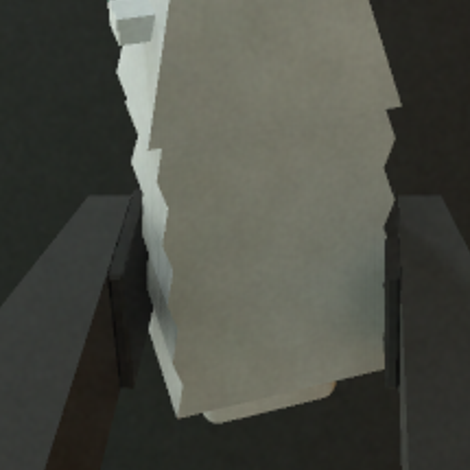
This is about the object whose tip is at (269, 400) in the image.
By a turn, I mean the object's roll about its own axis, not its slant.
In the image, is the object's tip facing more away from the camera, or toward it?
Away
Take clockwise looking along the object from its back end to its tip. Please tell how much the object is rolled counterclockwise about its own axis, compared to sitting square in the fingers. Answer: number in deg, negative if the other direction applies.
20
